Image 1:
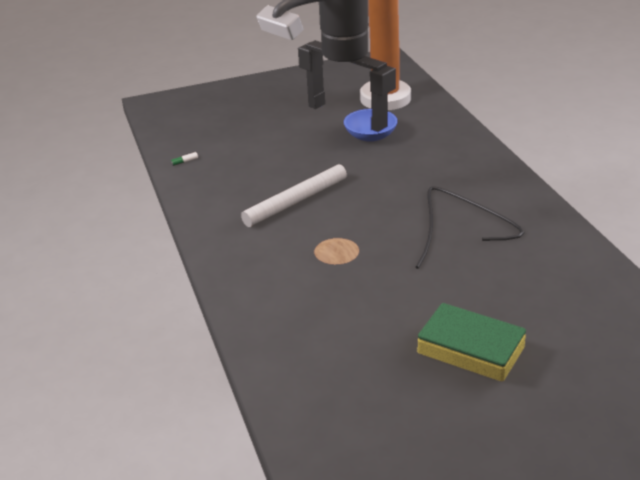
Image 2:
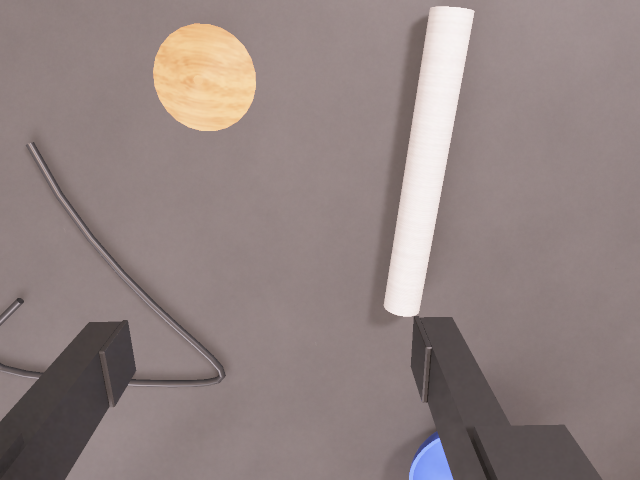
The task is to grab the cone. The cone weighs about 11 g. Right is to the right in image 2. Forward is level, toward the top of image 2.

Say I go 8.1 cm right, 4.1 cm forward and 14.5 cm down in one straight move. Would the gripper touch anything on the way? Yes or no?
No
